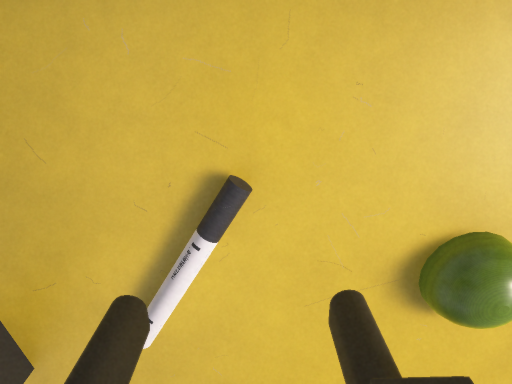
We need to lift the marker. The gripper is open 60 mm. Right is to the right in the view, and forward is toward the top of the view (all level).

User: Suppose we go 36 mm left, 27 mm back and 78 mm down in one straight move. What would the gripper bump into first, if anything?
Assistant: Nothing
